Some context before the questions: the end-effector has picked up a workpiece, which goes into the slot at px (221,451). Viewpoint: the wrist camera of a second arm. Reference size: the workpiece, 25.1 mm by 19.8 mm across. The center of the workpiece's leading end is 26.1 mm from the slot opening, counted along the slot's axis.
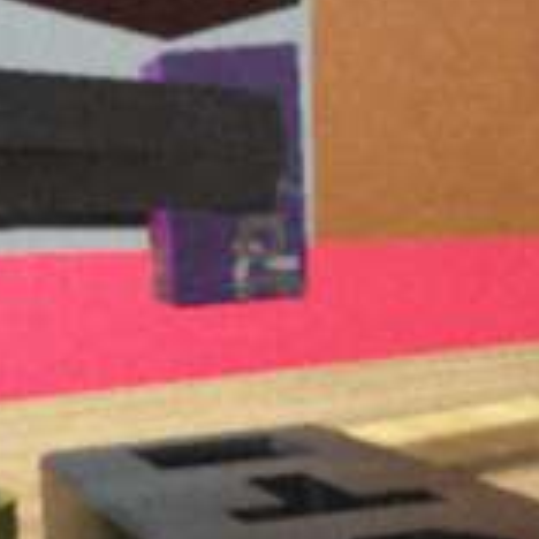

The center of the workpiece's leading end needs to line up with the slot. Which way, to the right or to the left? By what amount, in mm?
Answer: 2.7 mm left

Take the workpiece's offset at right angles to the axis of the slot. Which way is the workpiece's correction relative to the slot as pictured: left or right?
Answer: Left

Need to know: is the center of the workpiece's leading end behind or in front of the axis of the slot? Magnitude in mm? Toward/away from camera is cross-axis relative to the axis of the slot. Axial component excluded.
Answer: Hard to tell from this view: somewhere between 12.0 mm behind and 27.0 mm behind. A closer look or another angle would help.

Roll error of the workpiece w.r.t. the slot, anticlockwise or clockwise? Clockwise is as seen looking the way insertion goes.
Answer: Clockwise

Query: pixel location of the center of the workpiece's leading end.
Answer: (228, 300)

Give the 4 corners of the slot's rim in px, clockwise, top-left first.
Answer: (138, 450), (269, 436), (309, 453), (169, 468)

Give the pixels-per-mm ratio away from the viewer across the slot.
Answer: 1.0

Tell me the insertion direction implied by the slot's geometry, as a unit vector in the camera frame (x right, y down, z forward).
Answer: [0.08, 0.98, 0.18]

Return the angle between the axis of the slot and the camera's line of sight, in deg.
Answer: 80

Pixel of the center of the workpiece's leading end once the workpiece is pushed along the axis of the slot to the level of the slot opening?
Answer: (235, 436)

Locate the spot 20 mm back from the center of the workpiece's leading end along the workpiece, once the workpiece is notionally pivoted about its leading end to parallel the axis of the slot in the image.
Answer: (223, 193)
